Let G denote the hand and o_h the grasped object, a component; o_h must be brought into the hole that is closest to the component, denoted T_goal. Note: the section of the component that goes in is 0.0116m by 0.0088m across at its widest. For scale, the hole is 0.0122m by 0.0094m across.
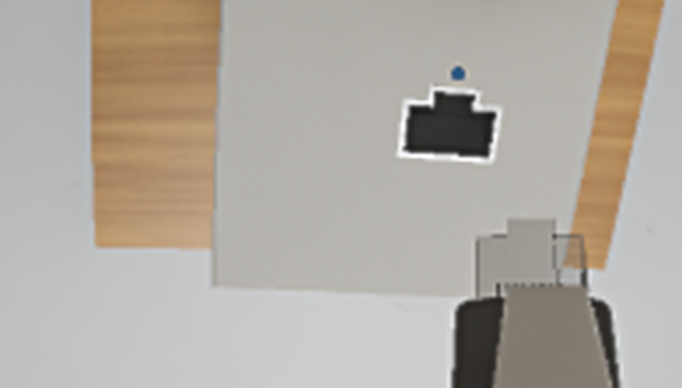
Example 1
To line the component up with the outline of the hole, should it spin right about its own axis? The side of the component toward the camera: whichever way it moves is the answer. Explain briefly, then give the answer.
Across its tip, its midline runs from [476, 258] to [582, 257]
Matched to the hole, that would run from [477, 251] to [580, 264]
So it's rolled about 10° left
Final answer: yes
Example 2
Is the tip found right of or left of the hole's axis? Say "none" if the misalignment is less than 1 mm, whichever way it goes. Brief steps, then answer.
Tip at [529, 257], hole at [449, 131]
Gap along the axis ≈ 35.7 mm
Pushed straight in, it lands at [486, 135]
Its miss has a component of 33.7 px right
Scale that way ≈ 7.32 px/mm
Offset = 33.7 / 7.32 = 4.6 mm
Final answer: right
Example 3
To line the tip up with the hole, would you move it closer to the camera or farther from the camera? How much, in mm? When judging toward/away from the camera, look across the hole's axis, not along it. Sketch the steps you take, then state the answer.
Tip at [529, 257], hole at [449, 131]
Gap along the axis ≈ 35.7 mm
Pushed straight in, it lands at [486, 135]
Its miss has a component of 15.0 px farther from the camera
Scale that way ≈ 6.62 px/mm
Offset = 15.0 / 6.62 = 2.3 mm
Final answer: closer, 2.3 mm
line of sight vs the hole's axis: 23°
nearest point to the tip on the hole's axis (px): [484, 253]
